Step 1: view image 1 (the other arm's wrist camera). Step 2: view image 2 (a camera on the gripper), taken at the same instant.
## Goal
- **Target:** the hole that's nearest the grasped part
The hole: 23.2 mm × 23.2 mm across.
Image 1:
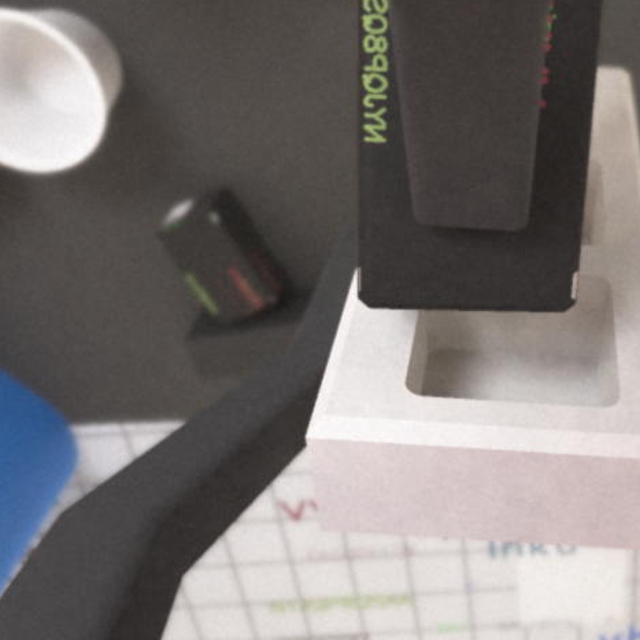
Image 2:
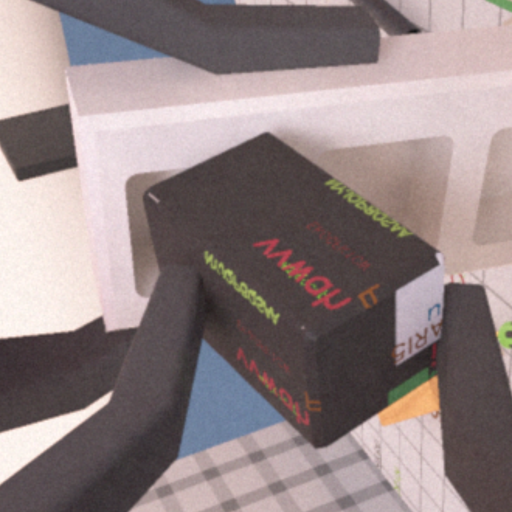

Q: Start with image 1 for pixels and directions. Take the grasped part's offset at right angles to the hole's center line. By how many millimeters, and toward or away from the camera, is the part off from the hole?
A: 0.6 mm away from the camera.

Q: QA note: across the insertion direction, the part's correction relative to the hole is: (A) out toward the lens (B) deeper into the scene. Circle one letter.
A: A

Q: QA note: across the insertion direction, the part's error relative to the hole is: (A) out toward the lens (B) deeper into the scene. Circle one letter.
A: B

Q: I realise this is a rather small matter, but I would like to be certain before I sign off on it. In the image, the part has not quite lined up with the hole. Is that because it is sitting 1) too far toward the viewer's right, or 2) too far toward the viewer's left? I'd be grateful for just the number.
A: 2

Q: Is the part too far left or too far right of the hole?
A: left

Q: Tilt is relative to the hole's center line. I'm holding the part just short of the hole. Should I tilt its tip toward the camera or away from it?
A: Away from the camera.
